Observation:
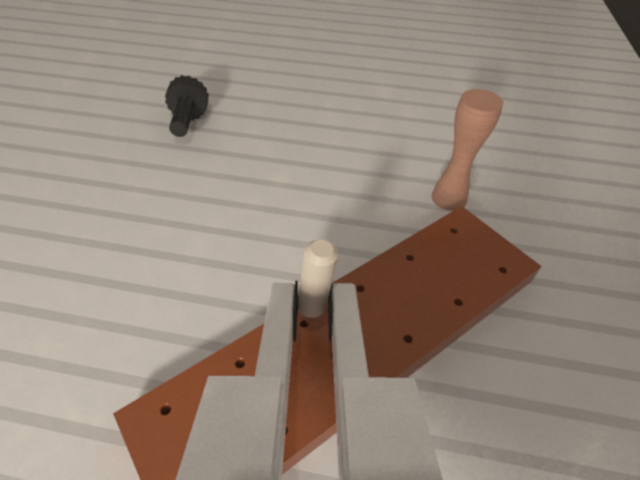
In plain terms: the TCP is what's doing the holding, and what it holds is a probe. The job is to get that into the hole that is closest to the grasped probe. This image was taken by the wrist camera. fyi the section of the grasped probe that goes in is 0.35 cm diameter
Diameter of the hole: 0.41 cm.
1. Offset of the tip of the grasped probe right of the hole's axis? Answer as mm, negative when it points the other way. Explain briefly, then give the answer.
Leading end at (307, 323), hole at (304, 323)
Gap along the axis ≈ 1.5 mm
Pushed straight in, it lands at (307, 325)
Its miss has a component of 3.4 px right
Scale that way ≈ 2.27 px/mm
Offset = 3.4 / 2.27 = 1.5 mm
Final answer: 1.5

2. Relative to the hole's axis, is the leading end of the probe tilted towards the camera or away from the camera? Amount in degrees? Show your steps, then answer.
If it were straight, the probe would be seen about 30° from end-on
It's seen about 29° from end-on
Its tail end leans 30 - 29 = 1° towards the camera, so its leading end points away from the camera
Final answer: 1 degree away

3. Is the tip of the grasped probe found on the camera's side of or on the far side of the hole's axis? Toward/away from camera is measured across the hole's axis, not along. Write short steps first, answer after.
Leading end at (307, 323), hole at (304, 323)
Gap along the axis ≈ 1.5 mm
Pushed straight in, it lands at (307, 325)
Its miss has a component of 2.4 px towards the camera
Scale that way ≈ 2.0 px/mm
Offset = 2.4 / 2.0 = 1.2 mm
Final answer: camera's side

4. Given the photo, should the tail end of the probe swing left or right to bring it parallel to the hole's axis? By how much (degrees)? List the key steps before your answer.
Leading end at (307, 323)
50 mm back along its center line: (321, 254)
If it were straight, that would be at (307, 251)
The difference has a component of 13.5 px right
At about 2.86 px/mm, that's 13.5 / 2.86 = 4.7 mm
Its tail end leans asin(4.7 / 50) = 5° that way, so its leading end points left
Final answer: 5 degrees left
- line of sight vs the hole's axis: 30 degrees
